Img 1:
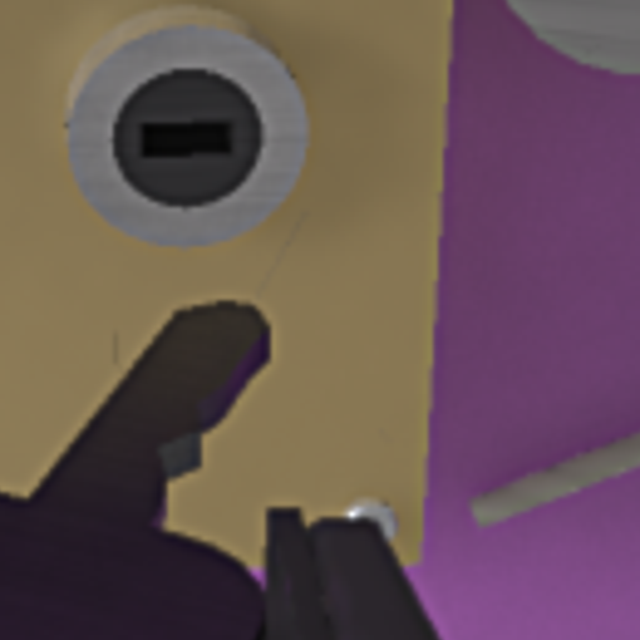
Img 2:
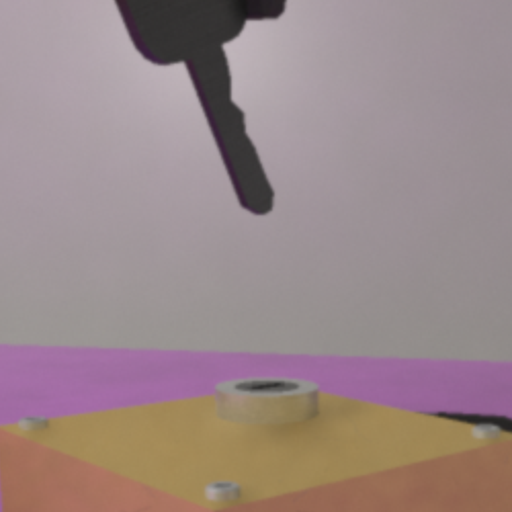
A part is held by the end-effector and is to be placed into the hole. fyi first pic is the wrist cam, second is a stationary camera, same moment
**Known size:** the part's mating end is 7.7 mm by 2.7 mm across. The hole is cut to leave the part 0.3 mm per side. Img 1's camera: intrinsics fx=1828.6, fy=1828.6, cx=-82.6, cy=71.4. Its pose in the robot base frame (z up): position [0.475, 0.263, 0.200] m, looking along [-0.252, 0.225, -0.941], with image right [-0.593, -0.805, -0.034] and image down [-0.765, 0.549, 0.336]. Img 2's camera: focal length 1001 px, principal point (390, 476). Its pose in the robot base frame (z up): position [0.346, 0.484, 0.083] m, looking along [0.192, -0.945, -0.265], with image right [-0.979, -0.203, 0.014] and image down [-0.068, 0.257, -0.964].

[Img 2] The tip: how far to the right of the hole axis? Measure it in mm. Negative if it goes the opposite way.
0
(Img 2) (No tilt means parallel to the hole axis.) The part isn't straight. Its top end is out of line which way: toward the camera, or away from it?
toward
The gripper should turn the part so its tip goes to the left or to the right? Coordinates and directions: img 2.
So the tip goes to the left.
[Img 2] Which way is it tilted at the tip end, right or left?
right
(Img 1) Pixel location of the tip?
(239, 319)
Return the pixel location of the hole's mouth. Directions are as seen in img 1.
(187, 139)
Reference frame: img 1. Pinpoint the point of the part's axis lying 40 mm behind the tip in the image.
(28, 617)
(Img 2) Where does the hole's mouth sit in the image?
(267, 386)
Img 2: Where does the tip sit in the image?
(264, 212)
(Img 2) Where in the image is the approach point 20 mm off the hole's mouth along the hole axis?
(265, 290)
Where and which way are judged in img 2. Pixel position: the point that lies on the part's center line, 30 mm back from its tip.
(206, 61)
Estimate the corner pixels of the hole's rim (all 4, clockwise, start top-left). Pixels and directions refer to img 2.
(246, 387), (277, 383), (287, 385), (256, 389)
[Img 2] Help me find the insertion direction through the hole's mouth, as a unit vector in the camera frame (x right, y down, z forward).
[-0.01, 0.96, 0.27]
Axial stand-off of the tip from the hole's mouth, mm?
36 mm
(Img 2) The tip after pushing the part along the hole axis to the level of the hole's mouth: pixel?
(267, 386)
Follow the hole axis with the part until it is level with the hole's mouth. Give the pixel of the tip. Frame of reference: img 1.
(188, 138)
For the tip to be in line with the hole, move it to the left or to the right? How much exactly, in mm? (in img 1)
0 mm
